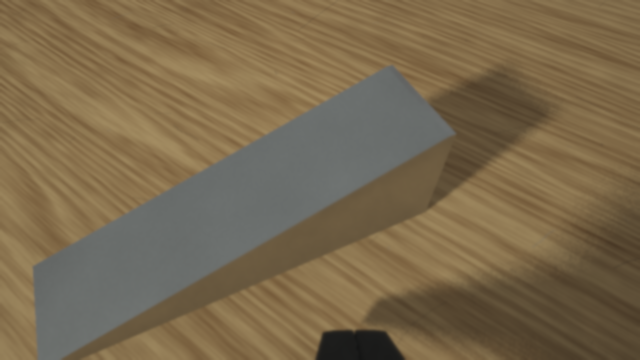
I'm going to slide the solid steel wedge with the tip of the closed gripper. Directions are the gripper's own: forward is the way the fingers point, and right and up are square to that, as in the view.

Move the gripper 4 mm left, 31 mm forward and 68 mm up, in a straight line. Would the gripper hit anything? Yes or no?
Yes
